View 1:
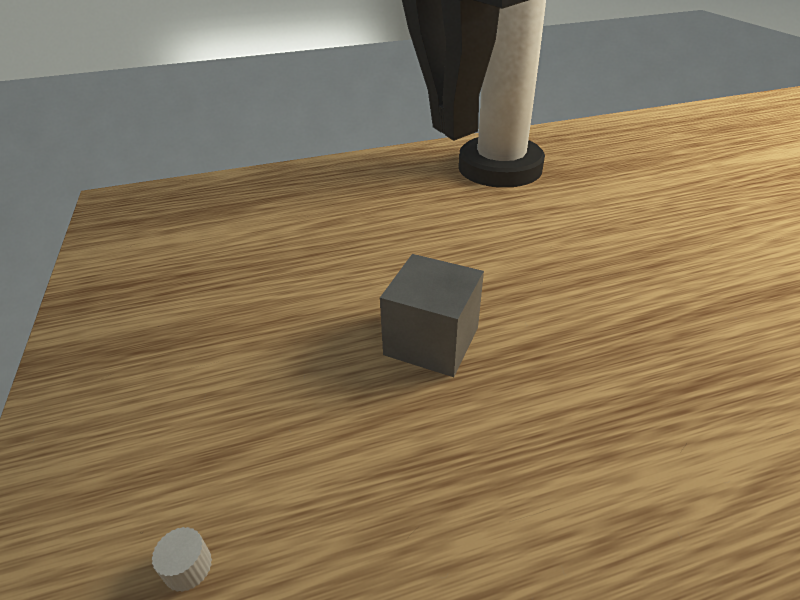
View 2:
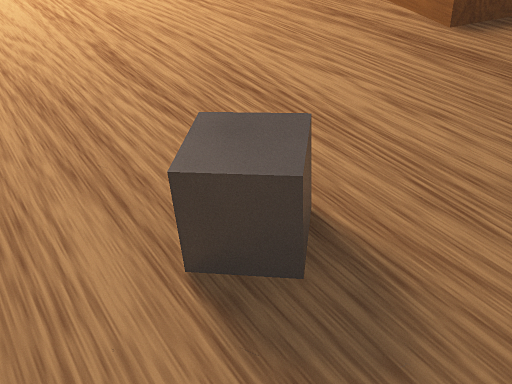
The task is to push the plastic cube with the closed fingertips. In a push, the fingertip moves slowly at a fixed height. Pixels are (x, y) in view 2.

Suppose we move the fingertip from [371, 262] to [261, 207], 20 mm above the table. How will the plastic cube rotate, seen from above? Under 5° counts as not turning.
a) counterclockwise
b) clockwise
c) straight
b
